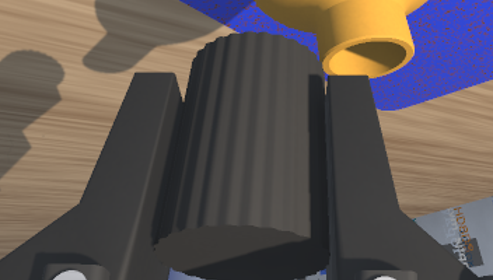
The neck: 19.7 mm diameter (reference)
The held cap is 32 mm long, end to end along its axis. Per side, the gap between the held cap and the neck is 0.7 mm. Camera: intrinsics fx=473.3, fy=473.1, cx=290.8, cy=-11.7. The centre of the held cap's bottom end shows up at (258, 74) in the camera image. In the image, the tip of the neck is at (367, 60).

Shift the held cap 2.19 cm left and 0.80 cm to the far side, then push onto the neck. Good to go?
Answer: No. That move goes the wrong way. Tilt the held cap's tail end 5° right and 11° to the far side, pivoting on its leading end. Shift the held cap 2.19 cm right and 0.80 cm to the far side. Then push it straight on.
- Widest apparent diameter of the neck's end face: 96 px
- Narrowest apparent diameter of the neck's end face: 41 px
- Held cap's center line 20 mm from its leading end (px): (249, 177)
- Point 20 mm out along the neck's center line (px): (388, 158)
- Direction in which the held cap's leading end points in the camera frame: [0.02, -0.69, 0.72]
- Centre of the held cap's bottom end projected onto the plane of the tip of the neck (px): (256, 56)
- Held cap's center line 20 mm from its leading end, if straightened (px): (264, 185)
